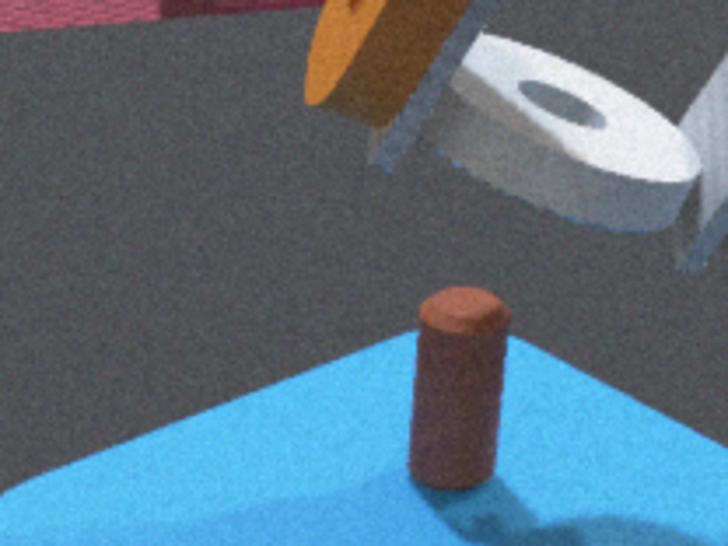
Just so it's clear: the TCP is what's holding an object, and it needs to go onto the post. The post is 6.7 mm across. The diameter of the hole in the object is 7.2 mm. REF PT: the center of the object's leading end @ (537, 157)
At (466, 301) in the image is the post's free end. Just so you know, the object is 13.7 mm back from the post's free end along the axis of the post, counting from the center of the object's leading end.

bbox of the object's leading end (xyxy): [394, 82, 674, 234]
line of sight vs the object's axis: 73 degrees
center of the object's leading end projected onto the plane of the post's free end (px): (520, 323)
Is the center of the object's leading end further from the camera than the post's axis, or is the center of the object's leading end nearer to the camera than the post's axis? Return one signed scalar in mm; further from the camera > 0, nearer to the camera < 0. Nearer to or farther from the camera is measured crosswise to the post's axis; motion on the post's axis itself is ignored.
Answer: -2.8
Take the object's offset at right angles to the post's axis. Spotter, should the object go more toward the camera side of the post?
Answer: No
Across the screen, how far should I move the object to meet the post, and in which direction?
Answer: 4.1 mm to the left
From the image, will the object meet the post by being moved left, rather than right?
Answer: Yes
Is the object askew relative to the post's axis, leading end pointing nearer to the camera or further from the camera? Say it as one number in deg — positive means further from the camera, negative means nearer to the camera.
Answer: -6
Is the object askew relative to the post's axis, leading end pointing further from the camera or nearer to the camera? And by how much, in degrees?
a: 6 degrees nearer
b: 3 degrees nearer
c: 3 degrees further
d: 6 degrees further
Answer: a
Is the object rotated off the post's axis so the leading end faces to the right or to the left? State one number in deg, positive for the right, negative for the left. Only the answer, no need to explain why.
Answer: -20
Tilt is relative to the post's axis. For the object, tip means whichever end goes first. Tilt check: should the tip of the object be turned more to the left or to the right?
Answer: right
